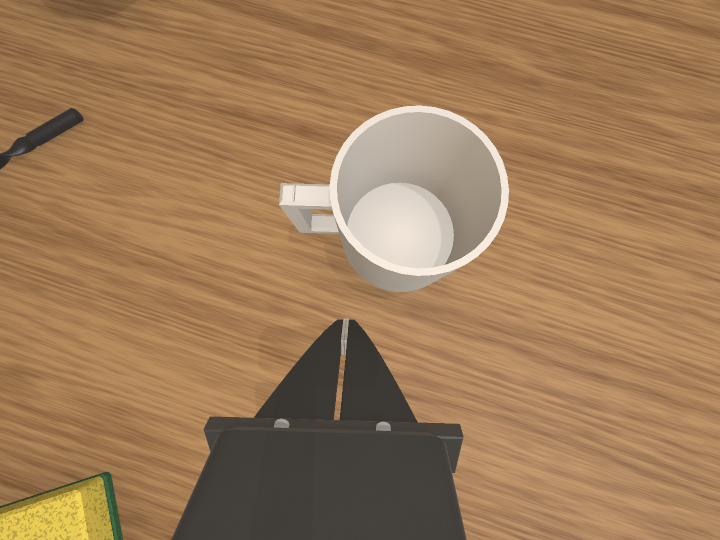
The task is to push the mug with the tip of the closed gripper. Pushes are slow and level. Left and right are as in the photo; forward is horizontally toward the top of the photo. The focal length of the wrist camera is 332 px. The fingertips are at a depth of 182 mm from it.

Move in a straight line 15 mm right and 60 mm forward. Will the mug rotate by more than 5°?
Yes

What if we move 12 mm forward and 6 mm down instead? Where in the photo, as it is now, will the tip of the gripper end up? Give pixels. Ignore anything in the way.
[346, 303]
